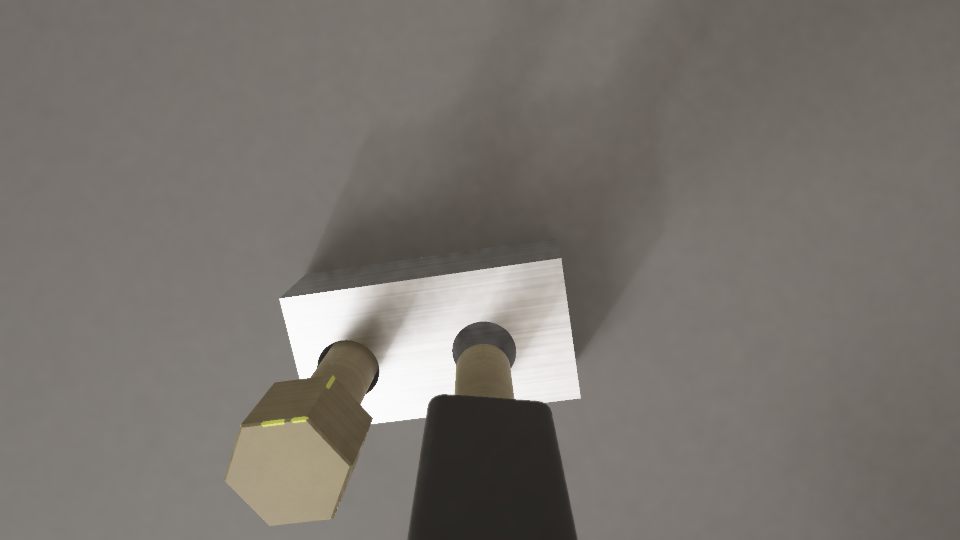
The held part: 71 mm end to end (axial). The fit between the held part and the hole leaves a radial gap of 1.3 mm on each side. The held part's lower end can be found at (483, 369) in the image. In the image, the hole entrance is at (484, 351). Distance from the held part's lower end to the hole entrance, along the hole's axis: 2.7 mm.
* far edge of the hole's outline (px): (480, 380)
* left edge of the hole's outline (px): (452, 347)
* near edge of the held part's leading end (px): (486, 344)
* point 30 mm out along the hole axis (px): (476, 404)
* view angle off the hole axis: 23°
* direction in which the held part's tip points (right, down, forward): [-0.01, -0.26, 0.97]
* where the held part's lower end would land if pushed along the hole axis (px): (483, 365)
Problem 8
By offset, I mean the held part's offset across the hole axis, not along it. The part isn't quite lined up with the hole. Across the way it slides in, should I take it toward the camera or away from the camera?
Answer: toward
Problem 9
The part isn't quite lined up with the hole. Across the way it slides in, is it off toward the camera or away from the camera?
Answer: away
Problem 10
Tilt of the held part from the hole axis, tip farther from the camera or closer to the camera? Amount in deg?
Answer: 1° farther
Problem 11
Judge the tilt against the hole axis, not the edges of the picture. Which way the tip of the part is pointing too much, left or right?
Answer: It points too much to the left.
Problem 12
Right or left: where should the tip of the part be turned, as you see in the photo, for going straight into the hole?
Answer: right
